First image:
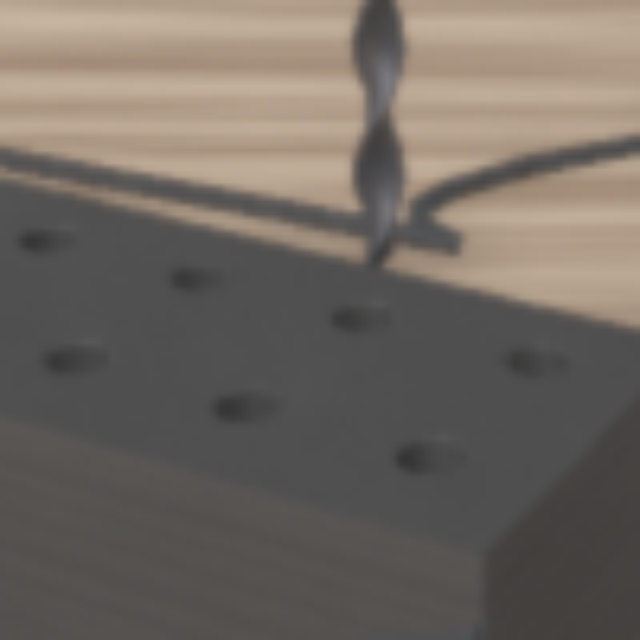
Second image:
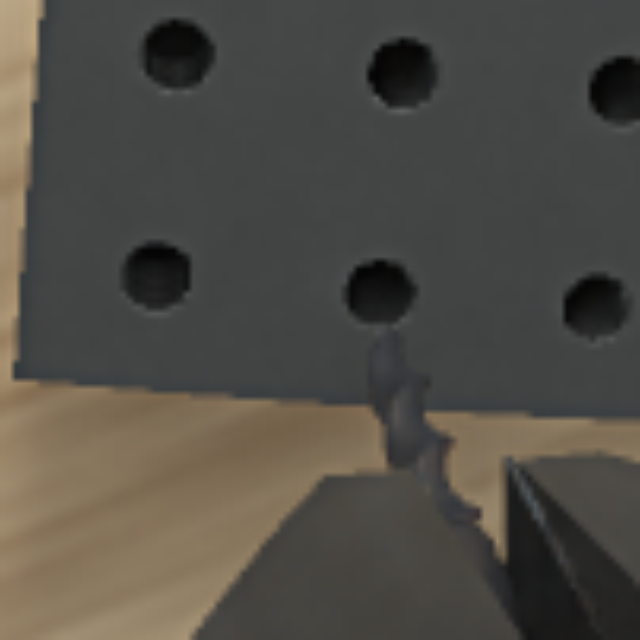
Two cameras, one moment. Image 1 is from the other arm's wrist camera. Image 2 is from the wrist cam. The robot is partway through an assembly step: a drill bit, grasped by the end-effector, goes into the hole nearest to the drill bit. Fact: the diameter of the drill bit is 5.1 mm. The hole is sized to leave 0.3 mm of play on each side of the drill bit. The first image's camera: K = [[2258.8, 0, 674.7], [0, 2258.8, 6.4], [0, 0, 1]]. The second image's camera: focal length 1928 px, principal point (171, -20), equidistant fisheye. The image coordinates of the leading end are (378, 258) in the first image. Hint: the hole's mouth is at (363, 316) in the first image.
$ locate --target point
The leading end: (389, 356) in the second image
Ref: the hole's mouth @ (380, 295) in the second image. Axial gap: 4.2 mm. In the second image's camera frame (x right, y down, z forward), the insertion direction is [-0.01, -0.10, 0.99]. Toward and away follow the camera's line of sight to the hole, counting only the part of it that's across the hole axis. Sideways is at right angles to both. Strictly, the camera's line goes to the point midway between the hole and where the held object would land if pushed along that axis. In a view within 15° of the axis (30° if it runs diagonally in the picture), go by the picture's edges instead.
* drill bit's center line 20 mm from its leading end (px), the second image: (420, 447)
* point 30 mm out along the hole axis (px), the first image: (354, 15)
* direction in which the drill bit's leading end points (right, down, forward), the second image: [0.00, -0.14, 0.99]
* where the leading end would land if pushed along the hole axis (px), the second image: (383, 341)
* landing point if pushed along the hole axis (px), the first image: (379, 297)
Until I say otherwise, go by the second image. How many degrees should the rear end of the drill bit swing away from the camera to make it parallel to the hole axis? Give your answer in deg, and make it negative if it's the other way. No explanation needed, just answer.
-2
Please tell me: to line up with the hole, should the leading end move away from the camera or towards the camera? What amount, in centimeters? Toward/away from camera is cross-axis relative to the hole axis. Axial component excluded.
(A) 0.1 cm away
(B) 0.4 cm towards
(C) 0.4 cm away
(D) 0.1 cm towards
B
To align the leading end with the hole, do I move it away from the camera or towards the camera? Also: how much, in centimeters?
towards, 0.4 cm
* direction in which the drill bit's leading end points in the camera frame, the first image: [-0.04, 0.95, 0.30]
